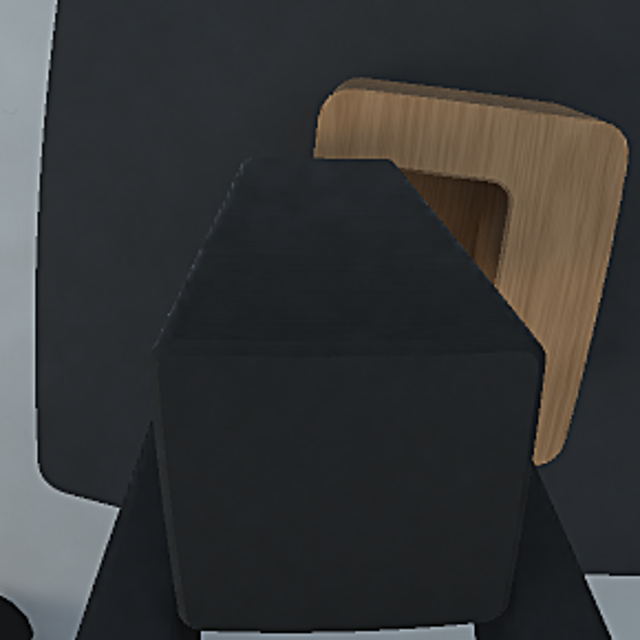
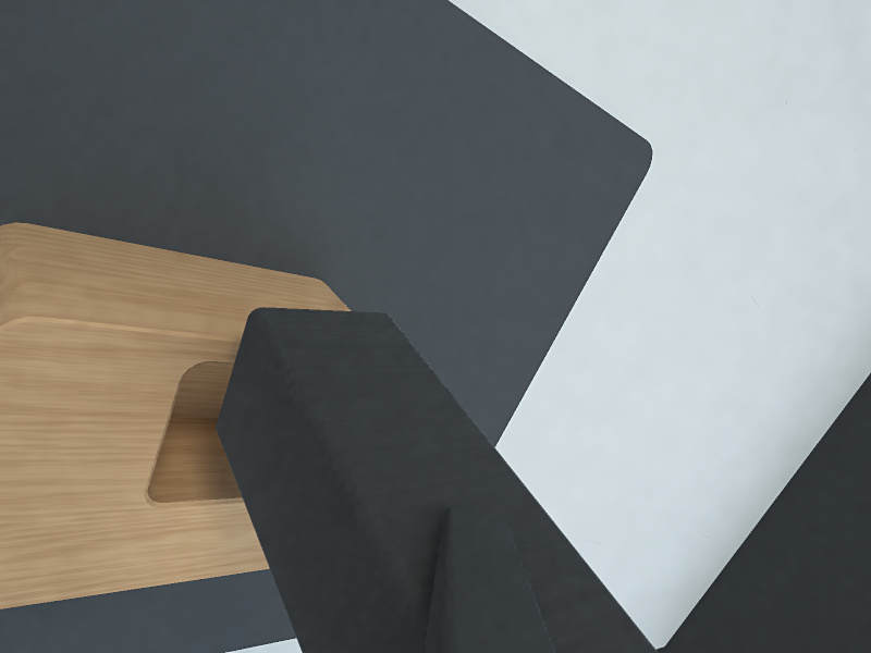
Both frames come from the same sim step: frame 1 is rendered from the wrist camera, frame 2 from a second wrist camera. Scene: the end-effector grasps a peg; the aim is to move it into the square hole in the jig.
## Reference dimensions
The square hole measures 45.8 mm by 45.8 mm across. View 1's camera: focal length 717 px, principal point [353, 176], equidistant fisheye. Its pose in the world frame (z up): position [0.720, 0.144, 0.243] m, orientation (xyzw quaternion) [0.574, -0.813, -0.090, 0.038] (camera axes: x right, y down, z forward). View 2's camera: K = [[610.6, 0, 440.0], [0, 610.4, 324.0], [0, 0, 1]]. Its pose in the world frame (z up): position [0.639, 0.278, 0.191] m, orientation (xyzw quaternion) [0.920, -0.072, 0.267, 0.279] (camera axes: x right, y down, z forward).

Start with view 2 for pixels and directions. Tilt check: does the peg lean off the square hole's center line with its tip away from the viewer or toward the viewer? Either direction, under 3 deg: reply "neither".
Toward
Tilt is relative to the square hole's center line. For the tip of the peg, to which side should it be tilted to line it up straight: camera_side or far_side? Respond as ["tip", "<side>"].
["tip", "far_side"]
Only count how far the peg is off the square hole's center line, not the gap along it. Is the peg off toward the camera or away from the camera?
toward the camera
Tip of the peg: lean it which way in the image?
Left
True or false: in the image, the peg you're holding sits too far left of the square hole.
False
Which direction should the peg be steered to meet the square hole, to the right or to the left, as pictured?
It should be steered to the left.
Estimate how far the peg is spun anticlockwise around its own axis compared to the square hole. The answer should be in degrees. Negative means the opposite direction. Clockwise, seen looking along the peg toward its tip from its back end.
+6
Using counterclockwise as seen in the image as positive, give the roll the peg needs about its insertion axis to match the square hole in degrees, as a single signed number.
-6
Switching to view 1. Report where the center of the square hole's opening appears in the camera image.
[417, 256]
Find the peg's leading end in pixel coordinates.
[318, 233]
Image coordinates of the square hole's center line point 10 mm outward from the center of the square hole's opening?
[418, 268]
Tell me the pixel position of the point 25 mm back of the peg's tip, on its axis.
[321, 261]
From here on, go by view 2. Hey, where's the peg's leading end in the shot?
[304, 369]
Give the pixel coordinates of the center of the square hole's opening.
[249, 437]
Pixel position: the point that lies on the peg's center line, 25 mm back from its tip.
[340, 433]
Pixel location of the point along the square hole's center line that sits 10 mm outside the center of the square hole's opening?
[260, 460]
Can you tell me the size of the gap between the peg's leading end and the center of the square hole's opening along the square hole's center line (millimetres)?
6 mm
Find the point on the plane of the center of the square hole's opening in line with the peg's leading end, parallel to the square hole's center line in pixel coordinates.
[295, 358]
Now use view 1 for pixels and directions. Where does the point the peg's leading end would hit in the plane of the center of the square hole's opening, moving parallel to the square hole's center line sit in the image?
[320, 227]
